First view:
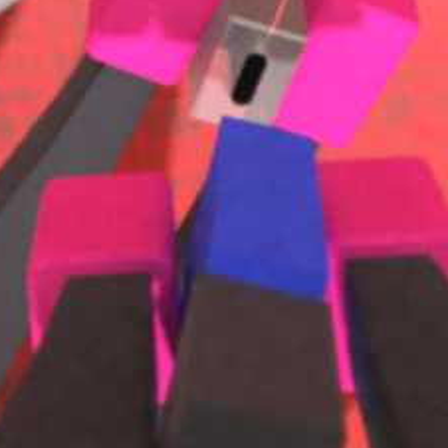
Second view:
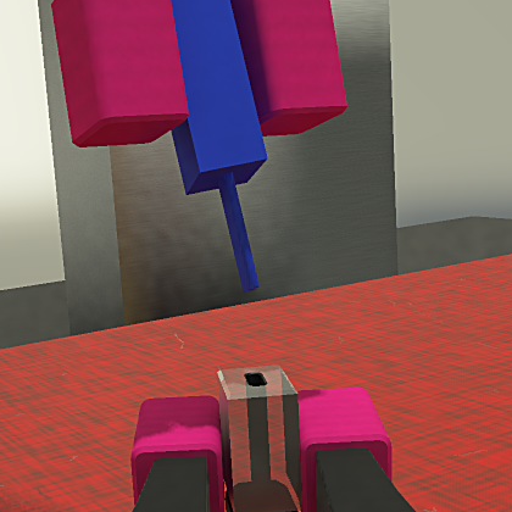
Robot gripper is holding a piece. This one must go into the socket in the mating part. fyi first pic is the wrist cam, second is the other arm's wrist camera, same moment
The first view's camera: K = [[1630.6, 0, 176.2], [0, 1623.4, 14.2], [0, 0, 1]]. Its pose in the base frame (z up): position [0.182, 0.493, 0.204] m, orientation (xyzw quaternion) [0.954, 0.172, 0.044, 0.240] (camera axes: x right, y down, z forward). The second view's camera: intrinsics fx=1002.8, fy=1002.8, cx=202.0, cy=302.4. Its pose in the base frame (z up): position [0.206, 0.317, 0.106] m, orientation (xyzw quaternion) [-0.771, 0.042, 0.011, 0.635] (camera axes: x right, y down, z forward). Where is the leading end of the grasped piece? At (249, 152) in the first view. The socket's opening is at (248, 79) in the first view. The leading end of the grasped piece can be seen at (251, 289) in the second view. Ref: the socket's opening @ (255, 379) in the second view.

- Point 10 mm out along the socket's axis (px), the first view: (254, 139)
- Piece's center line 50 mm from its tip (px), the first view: (246, 401)
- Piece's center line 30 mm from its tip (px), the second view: (188, 25)
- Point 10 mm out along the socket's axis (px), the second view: (250, 291)
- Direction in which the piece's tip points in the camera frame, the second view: [0.23, 0.97, -0.06]
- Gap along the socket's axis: 10.4 mm
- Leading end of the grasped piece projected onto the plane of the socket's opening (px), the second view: (256, 381)
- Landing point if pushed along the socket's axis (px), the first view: (244, 90)

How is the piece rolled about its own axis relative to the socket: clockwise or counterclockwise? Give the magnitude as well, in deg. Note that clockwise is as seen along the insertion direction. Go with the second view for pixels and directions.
Counterclockwise, 5°

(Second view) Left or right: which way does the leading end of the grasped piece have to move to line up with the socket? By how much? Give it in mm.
Left, 0.1 mm

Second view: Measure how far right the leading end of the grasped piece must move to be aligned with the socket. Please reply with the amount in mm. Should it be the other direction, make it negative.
-0.1

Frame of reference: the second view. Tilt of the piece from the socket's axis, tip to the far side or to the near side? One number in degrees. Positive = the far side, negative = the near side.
-14

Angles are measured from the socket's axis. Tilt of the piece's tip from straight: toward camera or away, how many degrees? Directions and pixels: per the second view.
Toward, 14°

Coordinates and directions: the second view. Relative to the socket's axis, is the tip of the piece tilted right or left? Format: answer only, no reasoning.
Right

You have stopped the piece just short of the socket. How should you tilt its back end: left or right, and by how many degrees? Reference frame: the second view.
Right, 10°

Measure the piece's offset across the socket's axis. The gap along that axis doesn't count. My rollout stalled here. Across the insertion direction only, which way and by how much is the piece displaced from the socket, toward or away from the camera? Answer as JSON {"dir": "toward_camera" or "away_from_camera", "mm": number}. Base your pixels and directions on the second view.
{"dir": "toward_camera", "mm": 1.2}

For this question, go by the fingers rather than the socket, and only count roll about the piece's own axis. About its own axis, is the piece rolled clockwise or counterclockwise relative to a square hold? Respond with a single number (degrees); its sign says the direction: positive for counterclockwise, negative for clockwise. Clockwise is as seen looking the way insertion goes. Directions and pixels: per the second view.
-17

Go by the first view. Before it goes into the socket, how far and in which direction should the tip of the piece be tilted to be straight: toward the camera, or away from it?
17° toward the camera

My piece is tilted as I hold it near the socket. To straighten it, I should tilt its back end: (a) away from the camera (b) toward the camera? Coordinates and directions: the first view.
a
